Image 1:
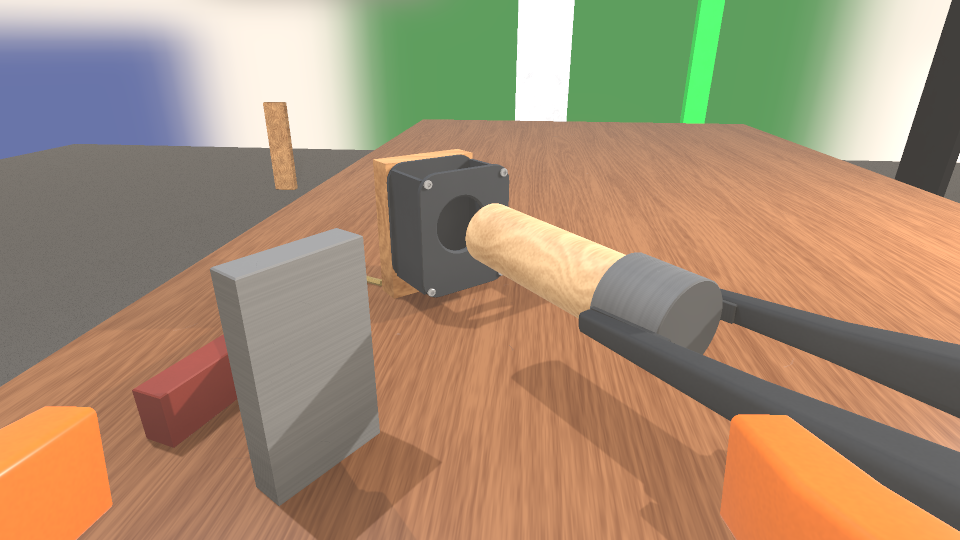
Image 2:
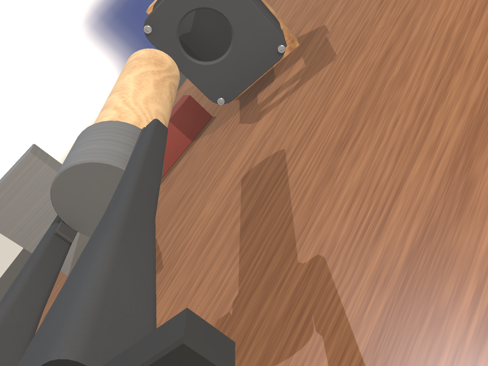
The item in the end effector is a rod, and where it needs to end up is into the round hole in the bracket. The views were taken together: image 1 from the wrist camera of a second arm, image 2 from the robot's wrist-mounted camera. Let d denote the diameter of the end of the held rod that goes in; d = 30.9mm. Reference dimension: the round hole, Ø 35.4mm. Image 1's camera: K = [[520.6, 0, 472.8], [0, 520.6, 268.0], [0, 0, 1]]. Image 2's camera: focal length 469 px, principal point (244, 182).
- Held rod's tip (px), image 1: (491, 233)

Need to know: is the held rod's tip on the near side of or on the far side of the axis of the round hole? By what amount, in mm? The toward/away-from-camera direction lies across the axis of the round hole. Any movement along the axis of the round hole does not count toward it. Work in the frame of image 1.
Near side, 26.8 mm

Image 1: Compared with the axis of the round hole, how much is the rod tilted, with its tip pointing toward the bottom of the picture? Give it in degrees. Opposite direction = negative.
-2

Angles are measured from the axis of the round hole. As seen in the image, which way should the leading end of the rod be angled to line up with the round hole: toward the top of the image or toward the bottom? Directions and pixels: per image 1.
bottom

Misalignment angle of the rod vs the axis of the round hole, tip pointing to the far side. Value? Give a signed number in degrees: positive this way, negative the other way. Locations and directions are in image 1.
1
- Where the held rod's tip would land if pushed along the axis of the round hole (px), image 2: (165, 42)
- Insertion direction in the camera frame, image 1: [-0.58, -0.32, 0.75]

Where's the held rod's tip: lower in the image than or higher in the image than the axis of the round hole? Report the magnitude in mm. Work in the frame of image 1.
Higher, 2.3 mm
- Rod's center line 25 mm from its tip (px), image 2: (144, 94)
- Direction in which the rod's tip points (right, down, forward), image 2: [0.00, -0.59, 0.81]
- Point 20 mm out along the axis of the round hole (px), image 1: (480, 233)
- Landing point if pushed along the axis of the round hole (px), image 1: (430, 206)
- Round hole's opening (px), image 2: (205, 37)
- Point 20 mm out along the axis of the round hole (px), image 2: (203, 46)
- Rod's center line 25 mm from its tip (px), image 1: (522, 248)
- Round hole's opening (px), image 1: (461, 224)
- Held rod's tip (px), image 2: (152, 75)
